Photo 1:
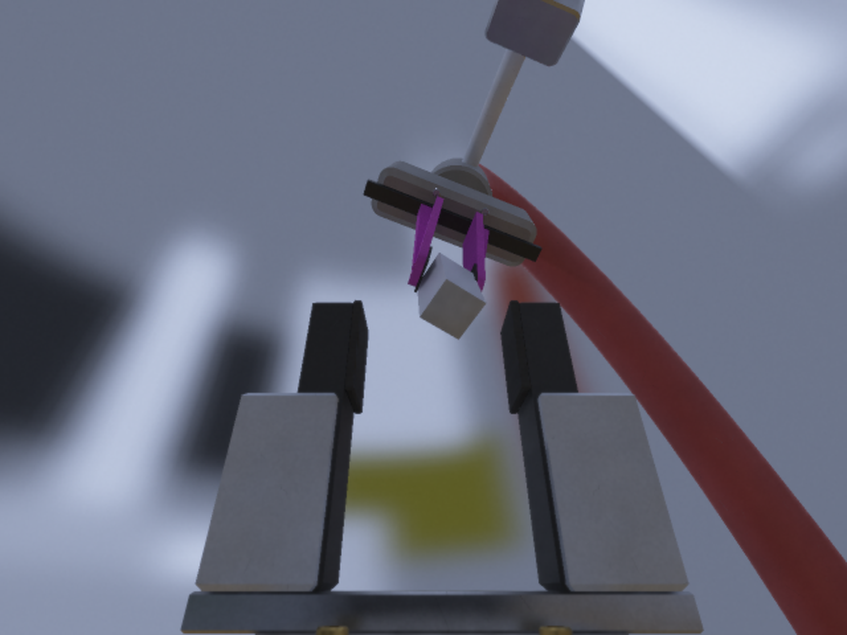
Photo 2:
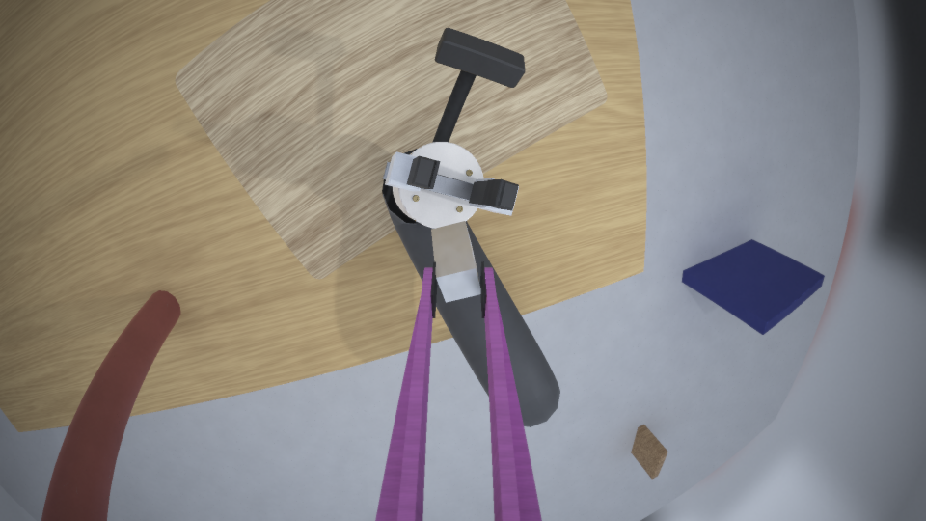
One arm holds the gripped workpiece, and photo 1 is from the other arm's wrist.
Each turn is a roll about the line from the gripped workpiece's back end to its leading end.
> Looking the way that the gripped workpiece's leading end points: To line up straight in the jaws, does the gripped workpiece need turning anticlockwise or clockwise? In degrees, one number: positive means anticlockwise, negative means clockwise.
-12

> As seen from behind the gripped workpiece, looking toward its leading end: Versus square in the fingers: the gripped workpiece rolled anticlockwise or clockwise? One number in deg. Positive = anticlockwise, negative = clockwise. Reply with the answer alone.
+12

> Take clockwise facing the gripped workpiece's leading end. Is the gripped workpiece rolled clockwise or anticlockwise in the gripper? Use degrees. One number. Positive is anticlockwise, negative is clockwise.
-12
